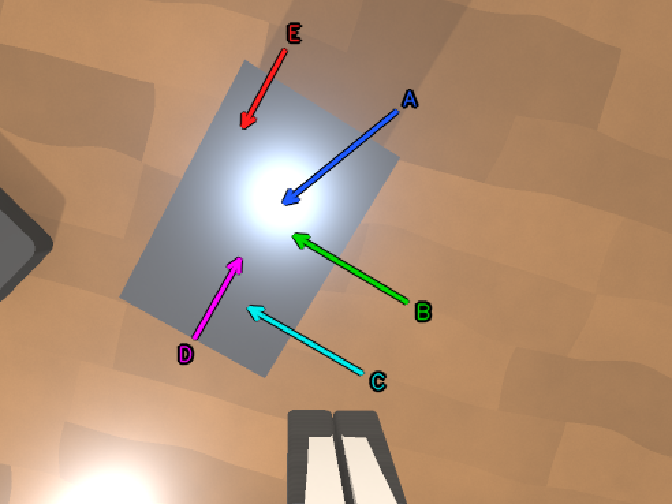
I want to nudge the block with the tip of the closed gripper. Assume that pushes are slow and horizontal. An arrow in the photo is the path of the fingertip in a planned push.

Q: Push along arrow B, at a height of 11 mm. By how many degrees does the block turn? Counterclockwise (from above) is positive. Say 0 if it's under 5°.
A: 0
